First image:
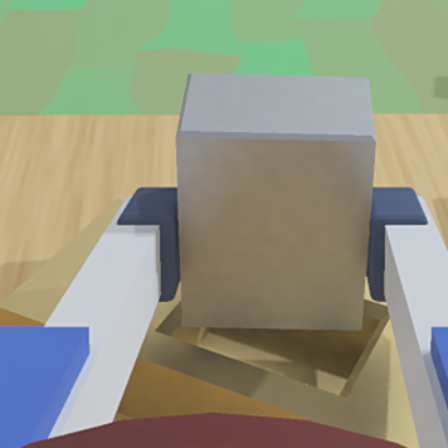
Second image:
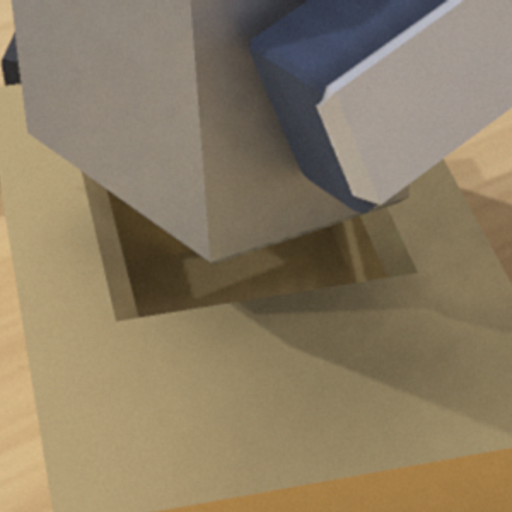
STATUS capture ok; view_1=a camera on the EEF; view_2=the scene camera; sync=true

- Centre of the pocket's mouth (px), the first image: [277, 319]
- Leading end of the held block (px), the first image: [273, 293]
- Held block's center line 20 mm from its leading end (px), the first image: [275, 203]
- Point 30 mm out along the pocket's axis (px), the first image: [285, 179]
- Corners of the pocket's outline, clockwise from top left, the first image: [224, 262], [381, 311], [339, 386], [169, 327]
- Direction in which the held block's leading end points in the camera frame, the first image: [-0.03, 0.88, 0.48]
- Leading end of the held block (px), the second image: [214, 171]
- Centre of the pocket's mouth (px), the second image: [235, 201]
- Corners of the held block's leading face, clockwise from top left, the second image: [39, 140], [215, 90], [398, 203], [213, 264]
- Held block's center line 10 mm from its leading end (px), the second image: [206, 64]
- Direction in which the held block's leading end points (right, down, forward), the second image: [-0.01, 0.83, 0.55]
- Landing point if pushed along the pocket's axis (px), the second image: [220, 213]
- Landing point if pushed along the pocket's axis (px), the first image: [272, 311]
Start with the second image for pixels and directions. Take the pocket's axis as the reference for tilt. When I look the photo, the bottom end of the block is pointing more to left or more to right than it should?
left
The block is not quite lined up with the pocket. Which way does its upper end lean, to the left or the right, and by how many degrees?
To the right, 3°
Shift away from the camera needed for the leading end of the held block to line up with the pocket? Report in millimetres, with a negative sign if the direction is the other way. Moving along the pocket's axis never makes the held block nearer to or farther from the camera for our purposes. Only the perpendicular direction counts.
2.0
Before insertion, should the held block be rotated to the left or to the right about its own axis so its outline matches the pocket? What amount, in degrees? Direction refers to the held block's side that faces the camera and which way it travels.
23° left
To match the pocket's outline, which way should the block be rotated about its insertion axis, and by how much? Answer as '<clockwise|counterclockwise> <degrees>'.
clockwise 23
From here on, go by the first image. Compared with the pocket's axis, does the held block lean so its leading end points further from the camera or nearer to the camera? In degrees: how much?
3° further
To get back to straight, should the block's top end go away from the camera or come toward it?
Away
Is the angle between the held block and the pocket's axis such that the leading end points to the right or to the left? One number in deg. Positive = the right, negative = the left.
1
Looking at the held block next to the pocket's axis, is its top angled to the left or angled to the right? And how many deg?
1° left
